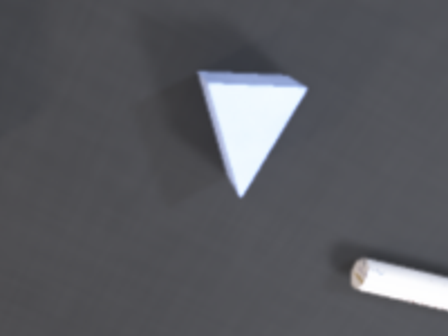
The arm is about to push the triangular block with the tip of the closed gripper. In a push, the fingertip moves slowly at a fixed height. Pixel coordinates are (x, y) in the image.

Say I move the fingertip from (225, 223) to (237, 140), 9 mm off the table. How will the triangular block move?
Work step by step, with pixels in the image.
In the image, it goes mostly up.
The center of mass is at (244, 117). Projected to the push's height, it's at (241, 113).
The push's line passes through the center of mass.
Pushing up, through the center of mass, slides it with almost no turn.
Answer: It slides along with almost no turn.
